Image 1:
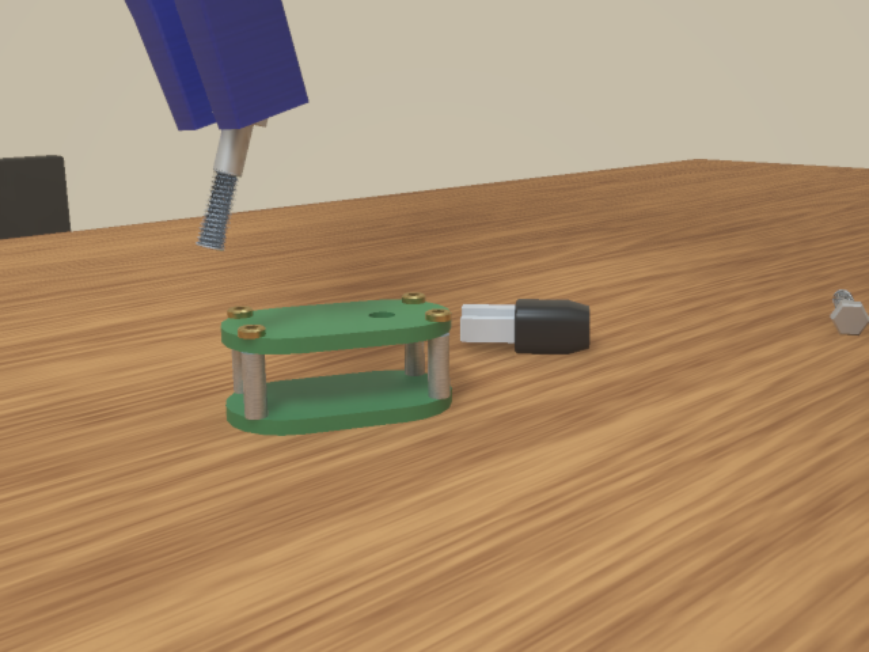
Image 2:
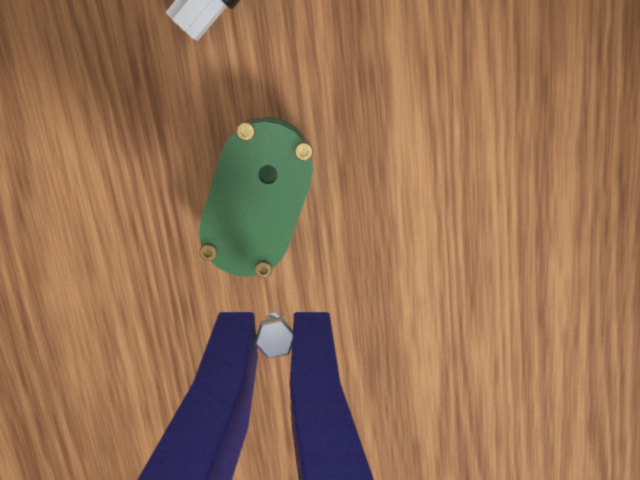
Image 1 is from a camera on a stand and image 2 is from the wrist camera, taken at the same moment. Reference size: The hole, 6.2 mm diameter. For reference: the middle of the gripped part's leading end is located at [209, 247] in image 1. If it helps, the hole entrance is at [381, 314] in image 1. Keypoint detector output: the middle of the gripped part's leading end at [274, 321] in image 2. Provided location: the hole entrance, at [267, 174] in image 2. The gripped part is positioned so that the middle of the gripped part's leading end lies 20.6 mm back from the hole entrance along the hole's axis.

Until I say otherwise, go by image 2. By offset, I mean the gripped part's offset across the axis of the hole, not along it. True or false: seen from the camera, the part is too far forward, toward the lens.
False
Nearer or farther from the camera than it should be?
farther
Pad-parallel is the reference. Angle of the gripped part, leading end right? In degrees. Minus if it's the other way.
-5.0
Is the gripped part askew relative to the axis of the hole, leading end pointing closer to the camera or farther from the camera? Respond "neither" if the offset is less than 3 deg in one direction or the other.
farther
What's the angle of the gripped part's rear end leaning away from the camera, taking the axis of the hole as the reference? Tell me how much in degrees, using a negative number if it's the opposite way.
-17.0
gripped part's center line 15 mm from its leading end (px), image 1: [226, 174]
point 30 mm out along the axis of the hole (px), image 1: [378, 184]
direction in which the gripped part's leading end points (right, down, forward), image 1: [-0.25, 0.96, 0.09]
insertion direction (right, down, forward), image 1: [0.01, 0.97, 0.24]
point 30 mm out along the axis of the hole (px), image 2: [262, 193]
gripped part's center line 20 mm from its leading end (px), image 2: [274, 332]
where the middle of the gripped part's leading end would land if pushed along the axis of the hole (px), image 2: [276, 296]
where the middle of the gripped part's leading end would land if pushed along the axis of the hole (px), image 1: [216, 347]
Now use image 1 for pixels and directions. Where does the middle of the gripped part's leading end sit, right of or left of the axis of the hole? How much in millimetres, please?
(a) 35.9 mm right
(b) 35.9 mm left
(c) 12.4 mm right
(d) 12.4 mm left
b
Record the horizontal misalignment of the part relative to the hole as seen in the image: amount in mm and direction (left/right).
35.9 mm left
